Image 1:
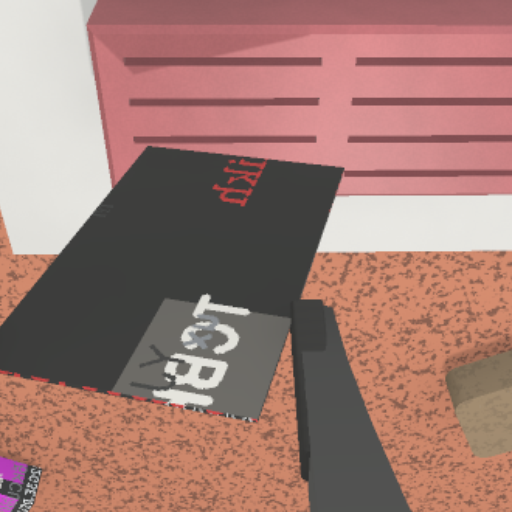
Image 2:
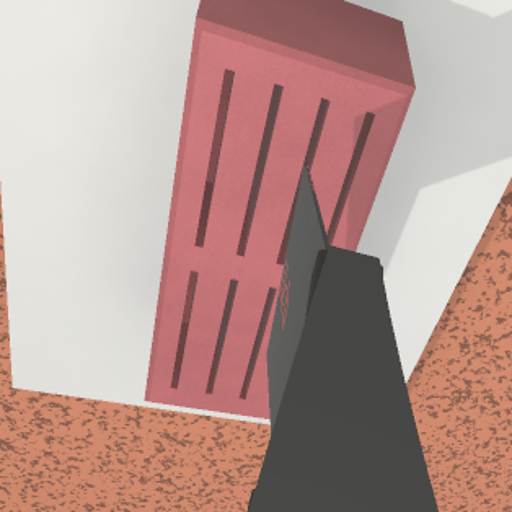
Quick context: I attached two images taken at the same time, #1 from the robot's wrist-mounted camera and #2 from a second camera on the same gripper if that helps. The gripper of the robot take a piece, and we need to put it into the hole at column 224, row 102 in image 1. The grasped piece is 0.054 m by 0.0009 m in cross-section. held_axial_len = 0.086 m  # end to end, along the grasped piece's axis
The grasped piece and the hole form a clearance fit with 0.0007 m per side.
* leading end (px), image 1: [243, 157]
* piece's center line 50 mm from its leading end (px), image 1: [178, 269]
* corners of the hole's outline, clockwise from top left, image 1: [128, 98], [319, 98], [318, 105], [129, 106]
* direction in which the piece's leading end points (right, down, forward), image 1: [0.25, -0.64, 0.73]
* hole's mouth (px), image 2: [300, 189]
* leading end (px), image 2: [285, 265]
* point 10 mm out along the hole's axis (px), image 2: [300, 210]
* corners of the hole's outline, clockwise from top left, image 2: [321, 97], [330, 100], [283, 265], [275, 263]
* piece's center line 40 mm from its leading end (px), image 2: [294, 338]
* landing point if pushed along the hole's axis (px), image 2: [288, 203]
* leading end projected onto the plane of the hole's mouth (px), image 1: [242, 109]
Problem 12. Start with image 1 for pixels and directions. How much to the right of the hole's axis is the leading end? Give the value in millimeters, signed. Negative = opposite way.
5.4
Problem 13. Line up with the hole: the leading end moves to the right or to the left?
left
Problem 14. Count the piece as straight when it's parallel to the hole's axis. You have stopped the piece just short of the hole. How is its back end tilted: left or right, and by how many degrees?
Left, 16°
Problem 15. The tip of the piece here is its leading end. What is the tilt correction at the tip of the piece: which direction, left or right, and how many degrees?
Left, 16°
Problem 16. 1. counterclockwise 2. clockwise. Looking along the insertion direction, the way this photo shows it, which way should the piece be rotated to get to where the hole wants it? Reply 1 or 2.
2
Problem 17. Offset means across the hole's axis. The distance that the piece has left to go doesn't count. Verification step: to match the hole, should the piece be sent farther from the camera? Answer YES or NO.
NO
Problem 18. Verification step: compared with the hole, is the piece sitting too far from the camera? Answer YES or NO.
YES
